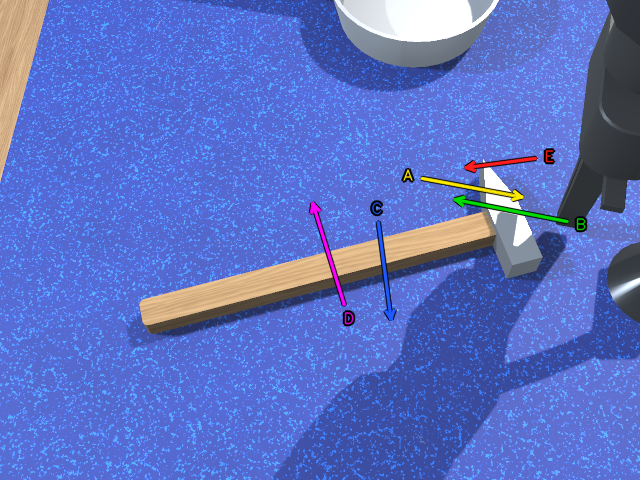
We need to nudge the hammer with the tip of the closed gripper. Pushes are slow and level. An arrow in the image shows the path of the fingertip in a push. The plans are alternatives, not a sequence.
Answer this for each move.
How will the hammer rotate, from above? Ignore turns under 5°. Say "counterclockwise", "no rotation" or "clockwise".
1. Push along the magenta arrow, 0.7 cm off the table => clockwise
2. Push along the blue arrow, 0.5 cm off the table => counterclockwise
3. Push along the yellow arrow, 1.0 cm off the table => clockwise
